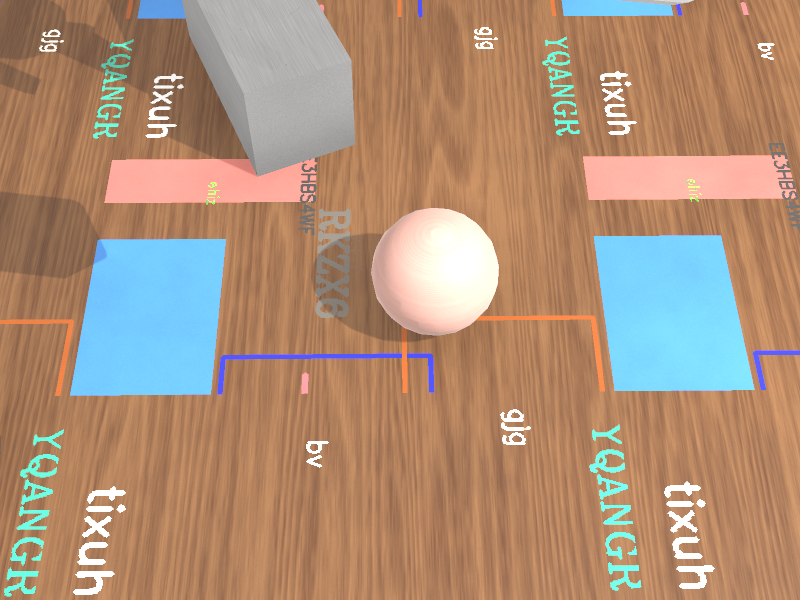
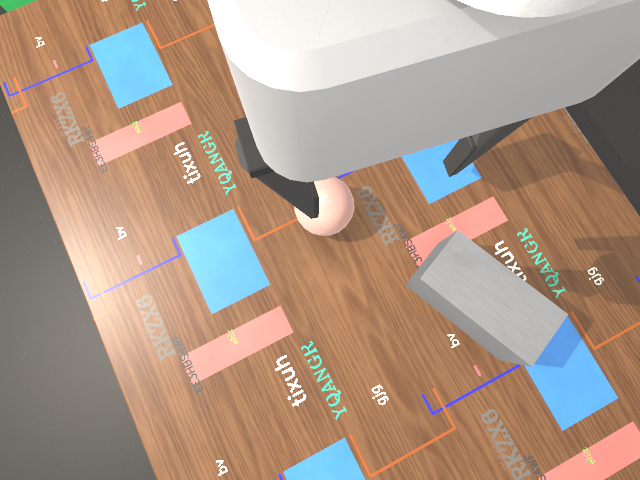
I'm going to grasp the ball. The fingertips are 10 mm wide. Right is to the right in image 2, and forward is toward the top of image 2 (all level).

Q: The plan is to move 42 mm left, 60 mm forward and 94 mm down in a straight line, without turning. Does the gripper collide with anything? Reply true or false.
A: false
